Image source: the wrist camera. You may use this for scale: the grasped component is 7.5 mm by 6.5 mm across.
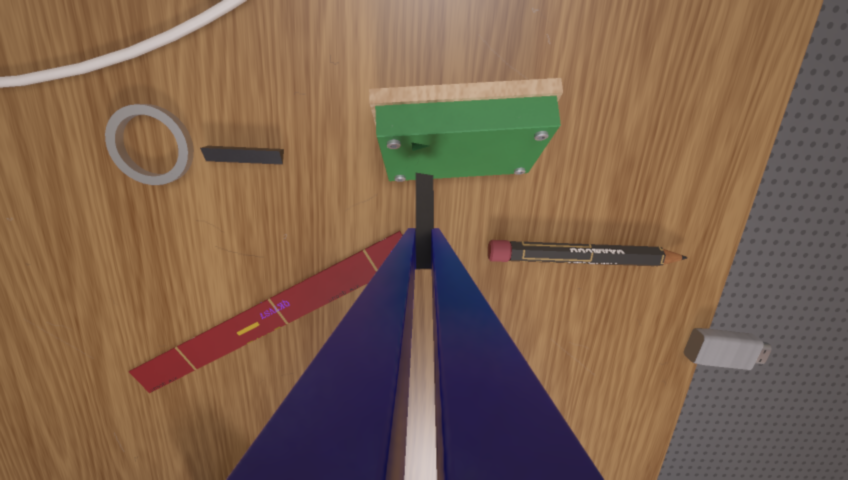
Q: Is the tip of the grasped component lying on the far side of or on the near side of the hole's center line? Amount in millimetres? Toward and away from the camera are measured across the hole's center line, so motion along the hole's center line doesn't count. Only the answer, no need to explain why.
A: 0.0 mm
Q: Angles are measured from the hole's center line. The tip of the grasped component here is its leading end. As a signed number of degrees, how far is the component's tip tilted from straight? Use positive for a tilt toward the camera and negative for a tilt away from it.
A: +5°
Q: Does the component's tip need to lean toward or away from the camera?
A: It needs to lean away from the camera.
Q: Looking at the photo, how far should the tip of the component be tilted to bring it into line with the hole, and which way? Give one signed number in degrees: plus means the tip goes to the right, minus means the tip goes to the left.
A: -4°
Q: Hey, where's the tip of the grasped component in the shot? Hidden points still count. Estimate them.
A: (421, 175)
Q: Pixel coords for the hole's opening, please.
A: (418, 146)
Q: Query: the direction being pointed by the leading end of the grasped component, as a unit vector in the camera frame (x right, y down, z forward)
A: [0.00, -0.99, 0.11]
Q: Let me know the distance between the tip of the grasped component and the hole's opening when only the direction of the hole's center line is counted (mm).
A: 11.2 mm
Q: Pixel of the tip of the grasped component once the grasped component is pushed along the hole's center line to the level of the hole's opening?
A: (419, 146)
